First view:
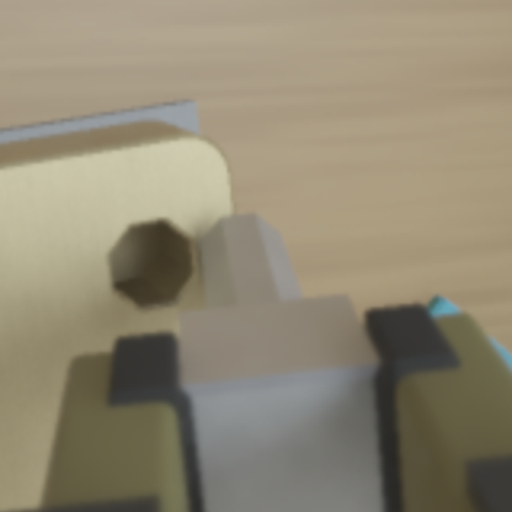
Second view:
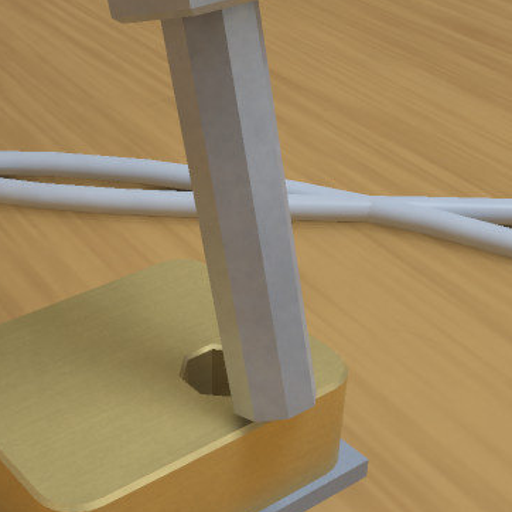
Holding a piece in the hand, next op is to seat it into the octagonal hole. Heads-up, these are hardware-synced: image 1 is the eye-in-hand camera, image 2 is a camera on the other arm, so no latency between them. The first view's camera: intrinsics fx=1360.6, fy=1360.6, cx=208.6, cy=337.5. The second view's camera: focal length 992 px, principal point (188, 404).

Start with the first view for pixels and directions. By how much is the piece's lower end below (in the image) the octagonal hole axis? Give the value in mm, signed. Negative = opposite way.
-1.3

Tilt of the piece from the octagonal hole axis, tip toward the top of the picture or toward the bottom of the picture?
Up
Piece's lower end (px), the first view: (241, 253)
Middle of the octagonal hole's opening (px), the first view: (153, 265)
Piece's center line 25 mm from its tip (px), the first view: (251, 295)
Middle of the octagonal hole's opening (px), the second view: (223, 369)
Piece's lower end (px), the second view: (275, 402)
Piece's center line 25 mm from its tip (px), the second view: (251, 258)
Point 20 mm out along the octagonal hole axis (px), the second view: (224, 271)
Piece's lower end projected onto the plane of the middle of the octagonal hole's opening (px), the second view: (275, 412)
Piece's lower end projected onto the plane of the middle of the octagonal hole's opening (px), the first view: (237, 251)
